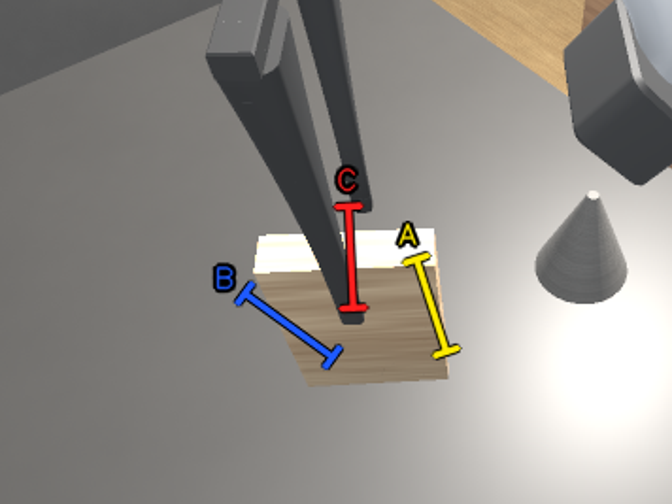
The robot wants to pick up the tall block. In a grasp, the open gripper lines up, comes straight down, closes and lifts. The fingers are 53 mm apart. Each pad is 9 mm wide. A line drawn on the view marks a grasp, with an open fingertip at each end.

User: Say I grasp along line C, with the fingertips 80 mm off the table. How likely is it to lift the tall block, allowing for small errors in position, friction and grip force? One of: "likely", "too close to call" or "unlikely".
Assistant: likely
